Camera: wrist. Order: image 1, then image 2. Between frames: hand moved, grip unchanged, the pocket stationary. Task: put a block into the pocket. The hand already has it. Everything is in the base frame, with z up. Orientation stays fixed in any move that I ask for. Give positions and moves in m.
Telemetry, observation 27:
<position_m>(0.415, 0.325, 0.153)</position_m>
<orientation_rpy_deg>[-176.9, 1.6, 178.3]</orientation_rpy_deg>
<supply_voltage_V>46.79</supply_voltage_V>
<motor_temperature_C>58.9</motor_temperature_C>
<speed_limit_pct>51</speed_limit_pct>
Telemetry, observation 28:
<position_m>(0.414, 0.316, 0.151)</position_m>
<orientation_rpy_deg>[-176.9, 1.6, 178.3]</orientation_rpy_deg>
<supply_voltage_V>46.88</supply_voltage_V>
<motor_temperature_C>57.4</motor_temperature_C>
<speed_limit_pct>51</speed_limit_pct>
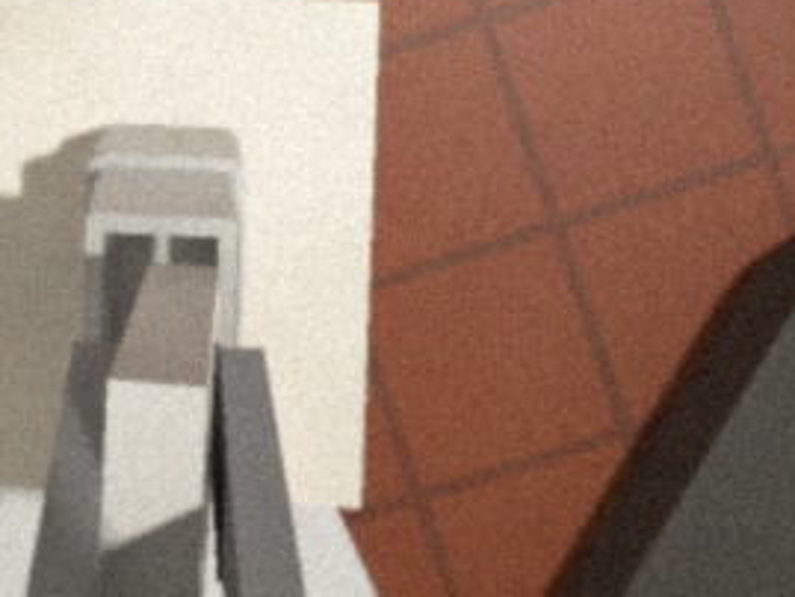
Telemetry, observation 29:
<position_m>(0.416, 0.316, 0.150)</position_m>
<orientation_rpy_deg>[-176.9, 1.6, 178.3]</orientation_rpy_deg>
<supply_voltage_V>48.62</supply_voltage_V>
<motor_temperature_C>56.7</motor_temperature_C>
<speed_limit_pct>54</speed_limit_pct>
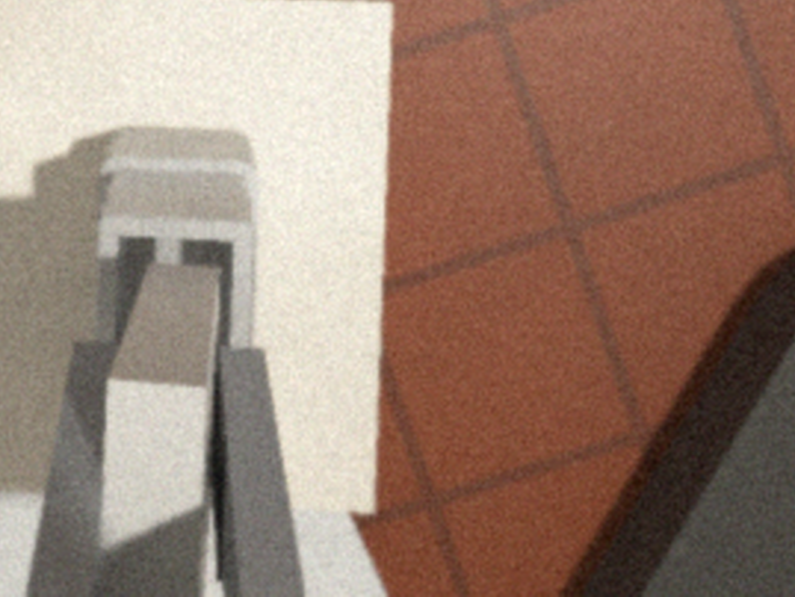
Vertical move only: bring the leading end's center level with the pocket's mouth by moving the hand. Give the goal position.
(0.416, 0.316, 0.145)
